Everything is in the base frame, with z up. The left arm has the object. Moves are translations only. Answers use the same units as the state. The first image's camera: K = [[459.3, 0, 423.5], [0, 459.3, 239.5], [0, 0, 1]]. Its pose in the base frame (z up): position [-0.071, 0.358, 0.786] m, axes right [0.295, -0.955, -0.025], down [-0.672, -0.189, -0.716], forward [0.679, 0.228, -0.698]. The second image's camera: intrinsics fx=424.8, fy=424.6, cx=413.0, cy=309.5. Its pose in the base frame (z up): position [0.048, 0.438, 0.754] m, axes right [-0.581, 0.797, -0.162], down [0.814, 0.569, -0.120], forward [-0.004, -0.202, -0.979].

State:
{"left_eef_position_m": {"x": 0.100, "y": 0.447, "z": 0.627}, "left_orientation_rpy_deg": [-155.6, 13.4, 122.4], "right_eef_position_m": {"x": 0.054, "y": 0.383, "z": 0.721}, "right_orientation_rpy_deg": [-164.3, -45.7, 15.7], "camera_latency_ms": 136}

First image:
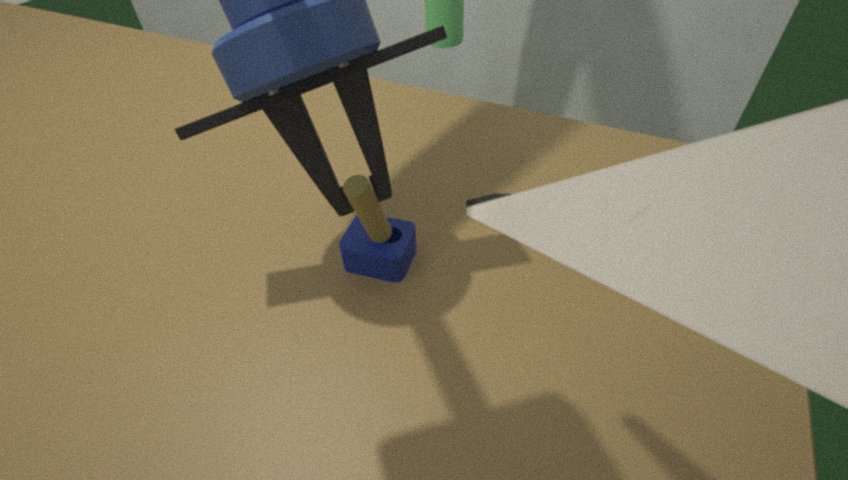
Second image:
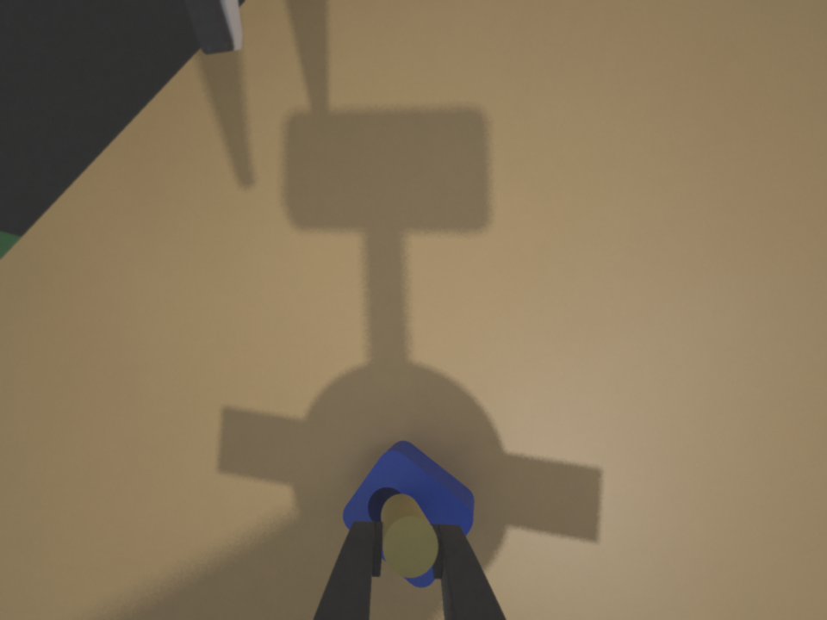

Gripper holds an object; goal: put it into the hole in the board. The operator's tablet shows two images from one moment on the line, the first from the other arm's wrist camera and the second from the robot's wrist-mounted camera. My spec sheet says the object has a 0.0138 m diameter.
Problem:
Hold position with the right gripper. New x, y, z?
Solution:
{"x": 0.054, "y": 0.383, "z": 0.721}

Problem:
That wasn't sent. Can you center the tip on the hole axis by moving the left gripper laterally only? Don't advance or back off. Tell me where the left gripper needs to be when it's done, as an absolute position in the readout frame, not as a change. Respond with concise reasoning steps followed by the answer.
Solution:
Now at {"x": 0.100, "y": 0.447, "z": 0.627}
Move by {"x": 0.002, "y": -0.005, "z": 0.000}
x: 0.100 + 0.002 = 0.102
y: 0.447 - 0.005 = 0.442
z: 0.627 + 0.000 = 0.627
=> {"x": 0.102, "y": 0.442, "z": 0.627}
